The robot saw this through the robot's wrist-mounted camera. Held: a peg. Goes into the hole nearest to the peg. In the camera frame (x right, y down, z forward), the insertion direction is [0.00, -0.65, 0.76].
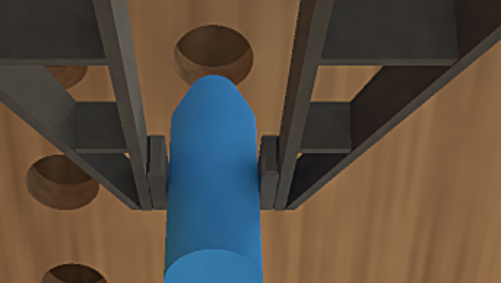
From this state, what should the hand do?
It's lined up and straight, so guide it straight in.

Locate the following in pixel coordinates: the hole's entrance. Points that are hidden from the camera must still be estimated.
[213, 58]

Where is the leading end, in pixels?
[213, 94]

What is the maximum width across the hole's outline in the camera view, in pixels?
80

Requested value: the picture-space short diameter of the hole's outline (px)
66

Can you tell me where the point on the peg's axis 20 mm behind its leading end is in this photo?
[213, 181]

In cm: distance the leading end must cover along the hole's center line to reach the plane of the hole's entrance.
0.93 cm

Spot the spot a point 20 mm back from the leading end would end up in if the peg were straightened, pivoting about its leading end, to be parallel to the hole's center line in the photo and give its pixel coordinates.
[213, 181]

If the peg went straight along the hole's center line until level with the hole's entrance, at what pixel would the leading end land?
[213, 59]
